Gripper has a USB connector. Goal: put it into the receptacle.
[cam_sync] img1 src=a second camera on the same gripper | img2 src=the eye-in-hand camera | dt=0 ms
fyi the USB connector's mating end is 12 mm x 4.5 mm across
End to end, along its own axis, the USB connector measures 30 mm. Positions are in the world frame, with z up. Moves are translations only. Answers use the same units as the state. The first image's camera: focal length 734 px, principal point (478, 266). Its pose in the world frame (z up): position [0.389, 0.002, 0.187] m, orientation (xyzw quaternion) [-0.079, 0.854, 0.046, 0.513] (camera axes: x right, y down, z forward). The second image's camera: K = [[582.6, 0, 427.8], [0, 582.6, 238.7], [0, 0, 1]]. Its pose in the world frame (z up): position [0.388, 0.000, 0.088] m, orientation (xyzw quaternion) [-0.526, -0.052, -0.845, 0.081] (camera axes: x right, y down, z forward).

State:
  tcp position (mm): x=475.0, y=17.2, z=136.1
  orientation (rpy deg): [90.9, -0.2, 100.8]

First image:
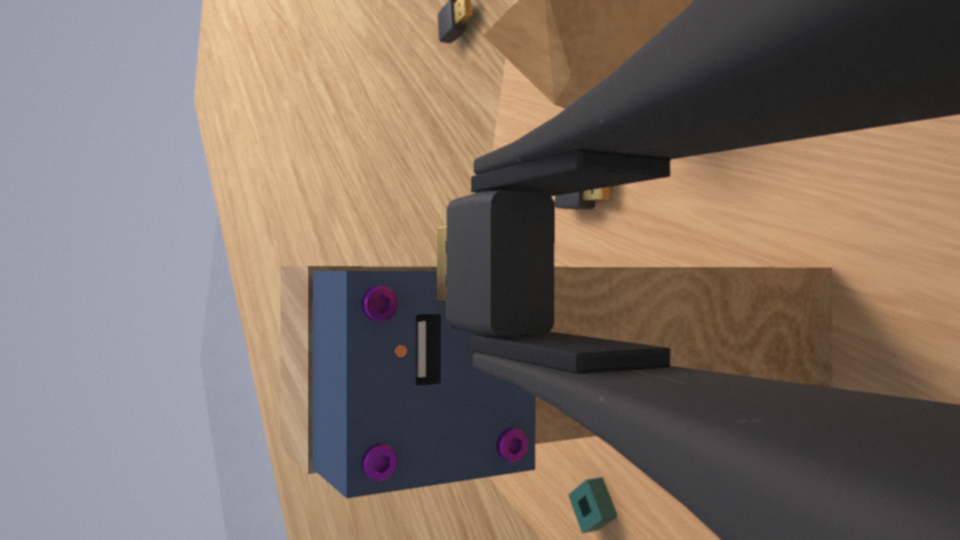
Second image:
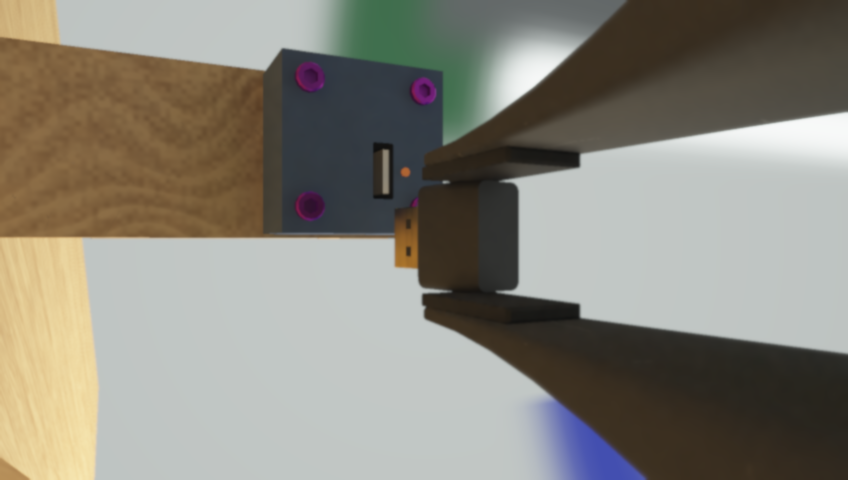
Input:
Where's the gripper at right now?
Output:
x=475.0, y=17.2, z=136.1

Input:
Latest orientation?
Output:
[90.9, -0.2, 100.8]
